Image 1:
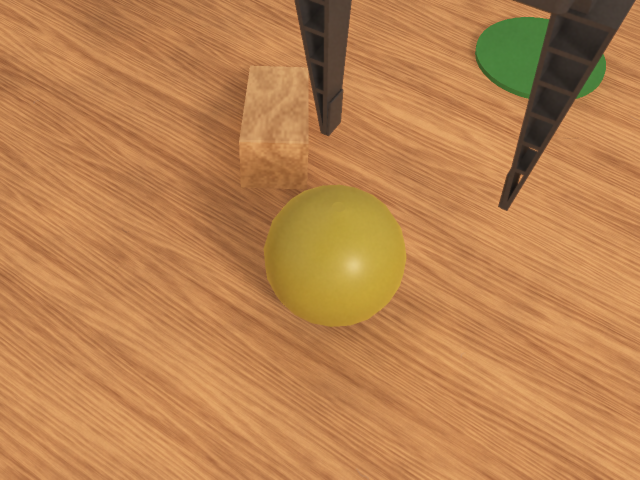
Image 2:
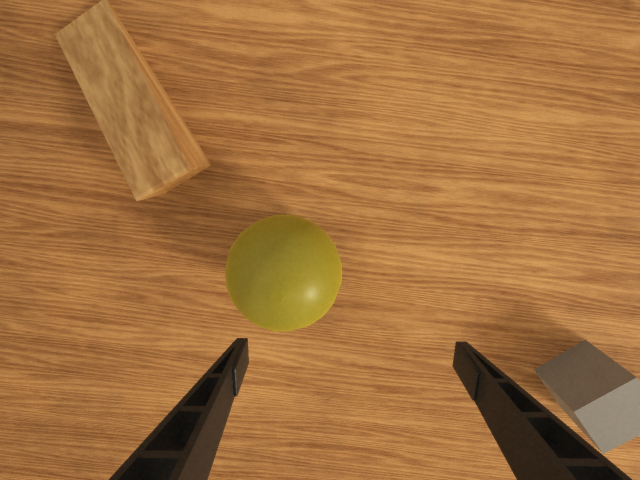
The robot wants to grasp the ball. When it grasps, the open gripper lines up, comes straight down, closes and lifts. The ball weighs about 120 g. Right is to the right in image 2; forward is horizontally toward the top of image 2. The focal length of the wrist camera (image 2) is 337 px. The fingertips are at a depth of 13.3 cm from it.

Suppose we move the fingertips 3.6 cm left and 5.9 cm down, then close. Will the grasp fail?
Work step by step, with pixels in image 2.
Open fingertips: [208, 289] and [351, 291]
Their height above the table: 6.2 cm
Way in: clear.
The fingers overlap it by 1.1 cm from their tips.
They meet a corner or a slope.
That's too steep for friction to hold.
Answer: Yes.

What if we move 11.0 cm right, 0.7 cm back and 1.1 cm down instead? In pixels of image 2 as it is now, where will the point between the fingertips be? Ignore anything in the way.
[606, 354]

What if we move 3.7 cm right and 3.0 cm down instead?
[422, 316]

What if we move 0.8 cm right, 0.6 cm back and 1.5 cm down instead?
[366, 344]

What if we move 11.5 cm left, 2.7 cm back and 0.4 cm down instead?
[81, 400]
